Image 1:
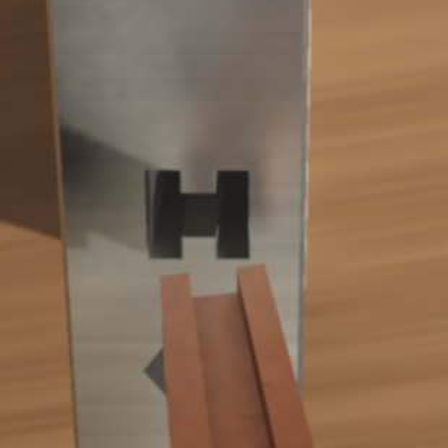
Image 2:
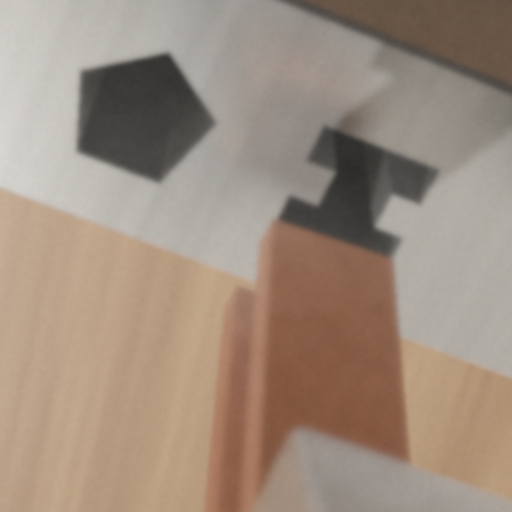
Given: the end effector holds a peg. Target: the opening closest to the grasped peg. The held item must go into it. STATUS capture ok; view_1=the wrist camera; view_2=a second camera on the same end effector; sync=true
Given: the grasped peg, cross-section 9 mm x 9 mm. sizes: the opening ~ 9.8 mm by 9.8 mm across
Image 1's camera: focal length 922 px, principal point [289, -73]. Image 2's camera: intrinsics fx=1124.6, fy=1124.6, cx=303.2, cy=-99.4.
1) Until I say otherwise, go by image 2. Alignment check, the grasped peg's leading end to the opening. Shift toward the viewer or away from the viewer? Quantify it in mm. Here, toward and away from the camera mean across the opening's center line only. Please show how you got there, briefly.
Image 2: tip at [307, 281], opening at [355, 199]
Image 1: tip at [213, 313], opening at [198, 215]
Let g be the gap along the axis, d the offset away from image 2's camera, and s the offset to the right in image 2
s ≈ -4.0 mm
In image 2 it looks 5.2 mm out along the axis: 0.52 g + 0.85 d + 0.04 s = 5.2
In image 1 it looks 7.9 mm out along the axis: 0.55 g - 0.49 d - 0.68 s = 7.9
Solving: g = 9.7 mm, d = 0.4 mm
So: 0.4 mm toward

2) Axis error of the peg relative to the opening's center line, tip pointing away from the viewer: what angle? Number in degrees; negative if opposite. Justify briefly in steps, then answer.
If it were straight, the peg would be seen about 35° from end-on
It's seen about 45° from end-on
Its rear end leans 45 - 35 = 10° away from the viewer, so its tip points toward the viewer
So: -10

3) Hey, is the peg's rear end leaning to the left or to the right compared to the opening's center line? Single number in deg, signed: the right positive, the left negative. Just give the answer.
-2
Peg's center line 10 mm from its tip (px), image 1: [227, 395]
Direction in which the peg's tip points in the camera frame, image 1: [-0.18, -0.23, 0.96]
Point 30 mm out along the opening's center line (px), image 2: [389, 503]
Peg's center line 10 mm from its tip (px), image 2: [306, 401]
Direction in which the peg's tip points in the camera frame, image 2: [0.01, -0.44, 0.90]
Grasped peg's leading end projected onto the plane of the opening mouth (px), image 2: [305, 206]
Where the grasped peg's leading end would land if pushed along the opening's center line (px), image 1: [220, 246]

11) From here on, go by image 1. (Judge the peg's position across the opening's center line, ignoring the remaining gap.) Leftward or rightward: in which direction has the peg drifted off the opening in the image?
Rightward
